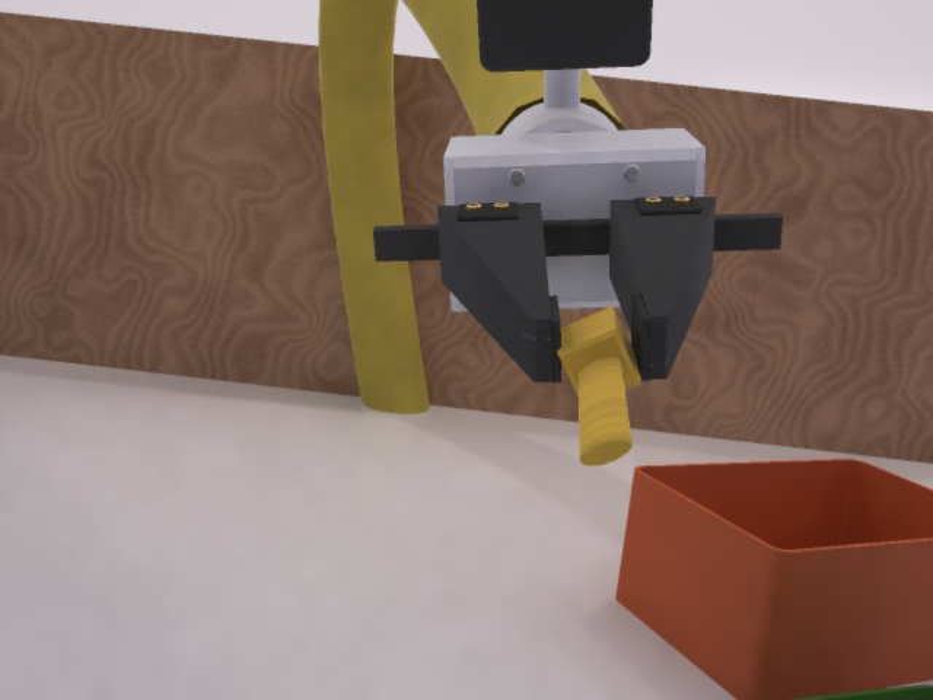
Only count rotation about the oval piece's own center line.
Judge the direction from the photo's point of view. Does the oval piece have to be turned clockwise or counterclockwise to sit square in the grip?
clockwise

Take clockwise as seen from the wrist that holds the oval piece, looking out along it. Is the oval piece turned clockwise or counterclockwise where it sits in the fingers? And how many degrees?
24° clockwise

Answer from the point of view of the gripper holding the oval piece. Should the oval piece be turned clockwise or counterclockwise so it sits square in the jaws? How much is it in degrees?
24° counterclockwise

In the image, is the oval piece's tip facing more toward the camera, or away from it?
toward
